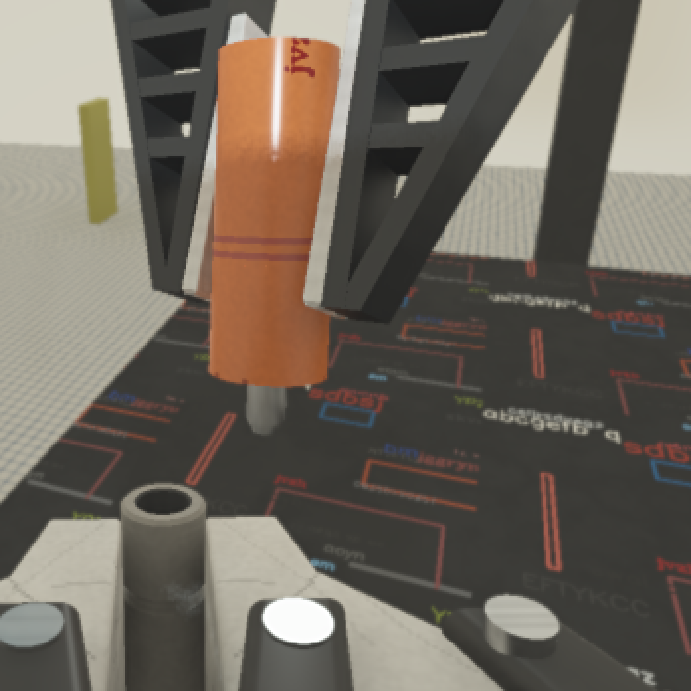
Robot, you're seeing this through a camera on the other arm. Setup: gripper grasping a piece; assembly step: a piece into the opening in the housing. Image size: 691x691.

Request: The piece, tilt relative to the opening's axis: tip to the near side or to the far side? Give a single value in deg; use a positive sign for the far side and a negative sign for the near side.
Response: -4
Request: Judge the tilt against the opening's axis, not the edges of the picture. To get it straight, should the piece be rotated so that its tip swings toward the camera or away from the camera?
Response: Away from the camera
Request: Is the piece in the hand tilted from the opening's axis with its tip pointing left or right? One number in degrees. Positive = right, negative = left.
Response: -1
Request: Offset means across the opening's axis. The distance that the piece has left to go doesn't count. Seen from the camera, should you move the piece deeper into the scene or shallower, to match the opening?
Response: Shallower
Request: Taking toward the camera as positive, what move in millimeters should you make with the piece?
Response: 17 mm
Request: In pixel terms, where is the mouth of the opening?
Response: [163, 500]
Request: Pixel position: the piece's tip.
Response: [265, 431]
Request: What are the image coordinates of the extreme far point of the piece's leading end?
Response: [264, 427]
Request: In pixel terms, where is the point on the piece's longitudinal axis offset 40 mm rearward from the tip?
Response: [277, 83]
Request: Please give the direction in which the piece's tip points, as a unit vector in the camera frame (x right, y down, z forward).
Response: [-0.02, 0.99, 0.10]
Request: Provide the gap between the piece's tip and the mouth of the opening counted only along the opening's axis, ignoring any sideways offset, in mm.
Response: 1 mm
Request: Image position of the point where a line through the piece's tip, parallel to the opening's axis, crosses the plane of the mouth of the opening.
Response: [265, 438]
